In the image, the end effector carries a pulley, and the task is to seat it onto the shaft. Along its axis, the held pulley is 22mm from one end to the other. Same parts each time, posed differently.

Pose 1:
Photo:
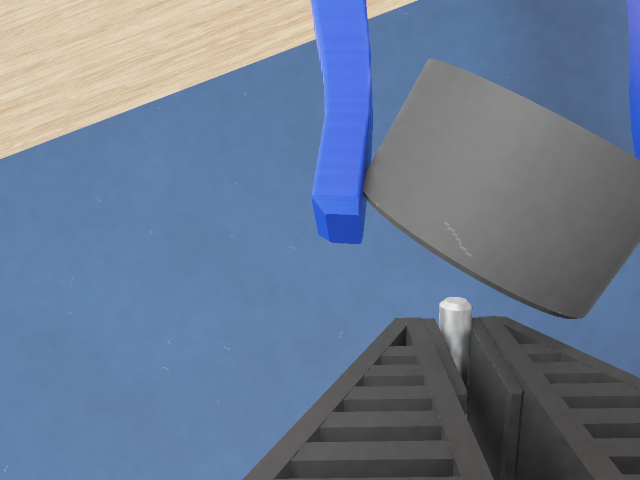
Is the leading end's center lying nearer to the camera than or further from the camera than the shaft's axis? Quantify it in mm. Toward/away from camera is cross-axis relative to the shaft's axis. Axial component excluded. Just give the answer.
Nearer, 4.2 mm

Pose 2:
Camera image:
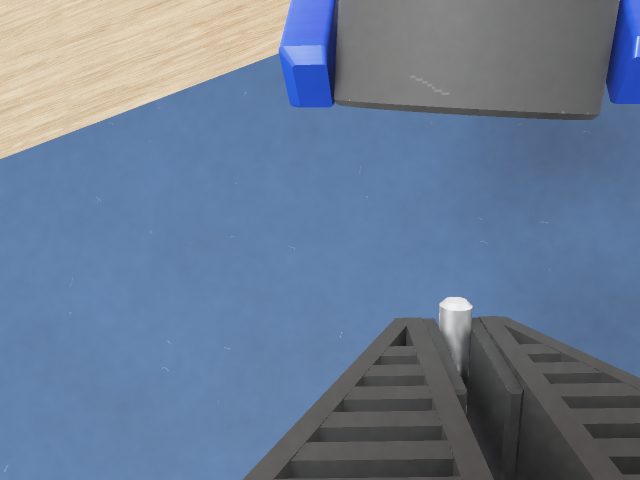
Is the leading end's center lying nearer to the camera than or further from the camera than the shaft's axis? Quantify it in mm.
Nearer, 1.4 mm

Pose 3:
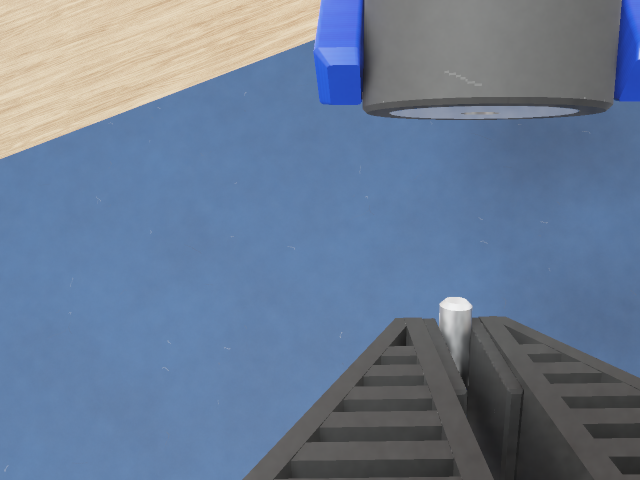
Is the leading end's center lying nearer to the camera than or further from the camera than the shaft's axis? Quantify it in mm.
Further, 6.5 mm

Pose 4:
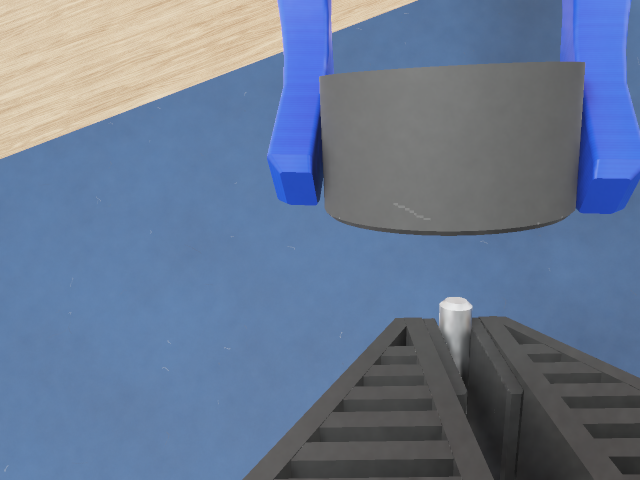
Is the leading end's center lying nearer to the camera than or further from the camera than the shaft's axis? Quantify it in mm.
Further, 0.1 mm

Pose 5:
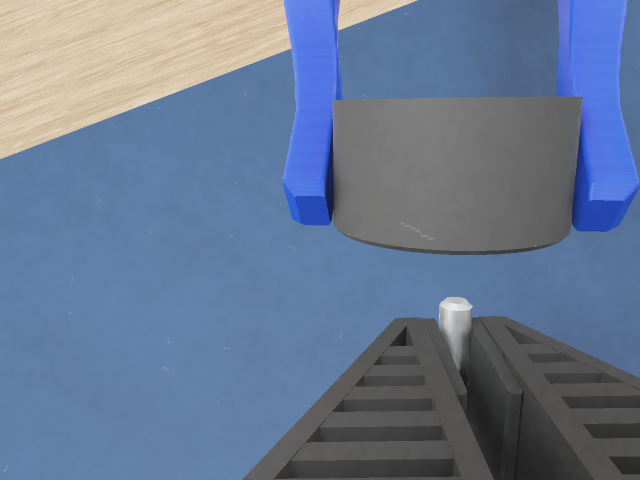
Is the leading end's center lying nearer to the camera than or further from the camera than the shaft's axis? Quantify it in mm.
Further, 4.7 mm

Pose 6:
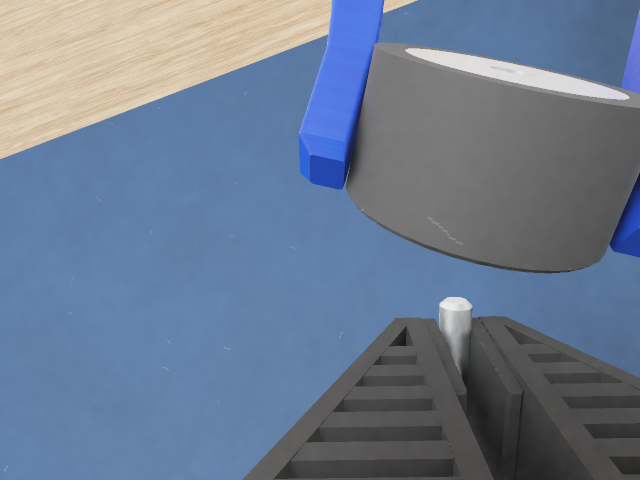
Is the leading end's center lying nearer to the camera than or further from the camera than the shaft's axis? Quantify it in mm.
Nearer, 4.6 mm

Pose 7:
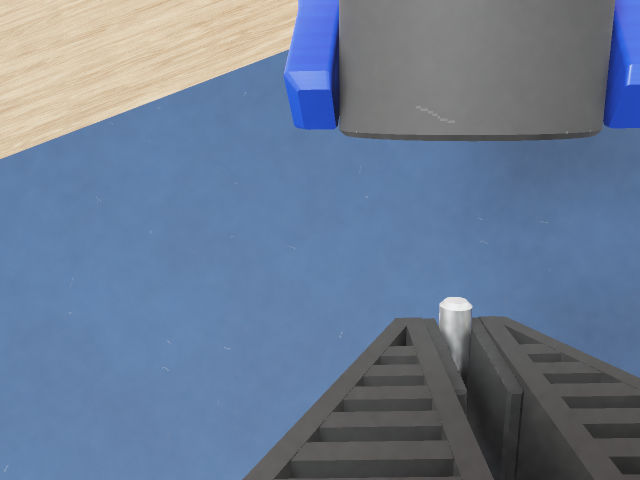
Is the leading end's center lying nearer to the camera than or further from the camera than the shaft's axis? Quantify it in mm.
0.0 mm

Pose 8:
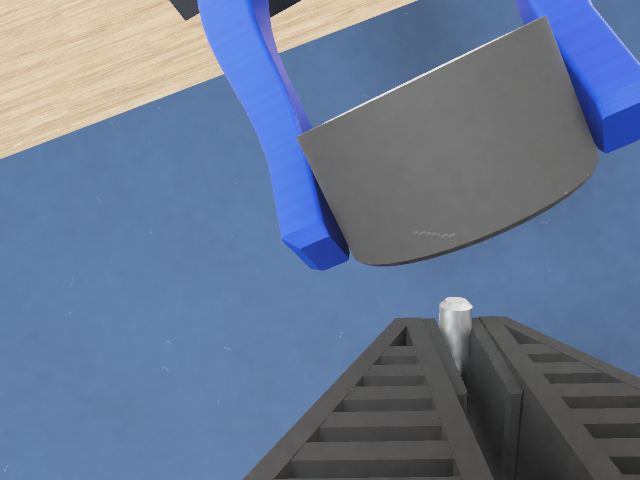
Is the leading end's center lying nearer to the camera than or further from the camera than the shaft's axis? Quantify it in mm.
Nearer, 3.0 mm
